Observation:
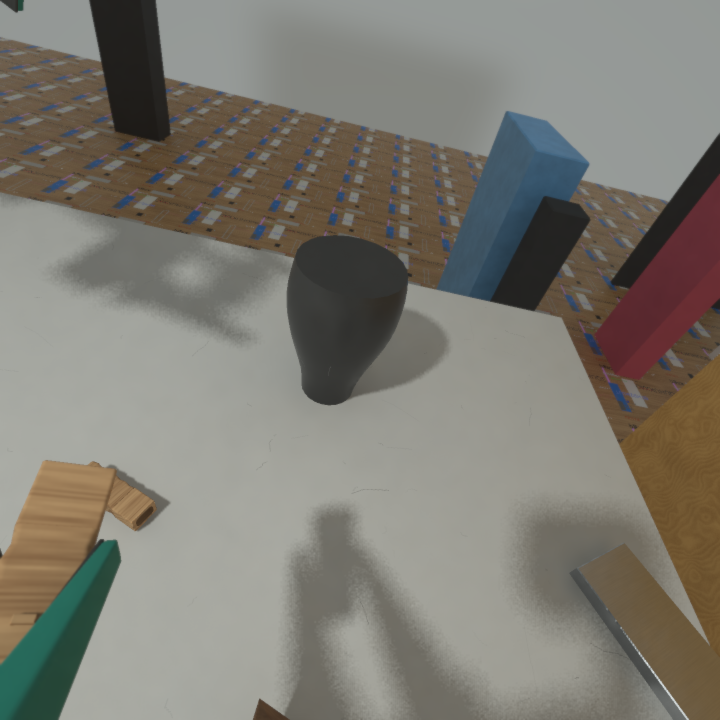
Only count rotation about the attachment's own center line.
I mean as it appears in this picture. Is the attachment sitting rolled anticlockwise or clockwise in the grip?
clockwise
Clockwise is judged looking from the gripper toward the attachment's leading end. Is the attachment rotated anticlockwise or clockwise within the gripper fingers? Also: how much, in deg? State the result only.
clockwise, 28°
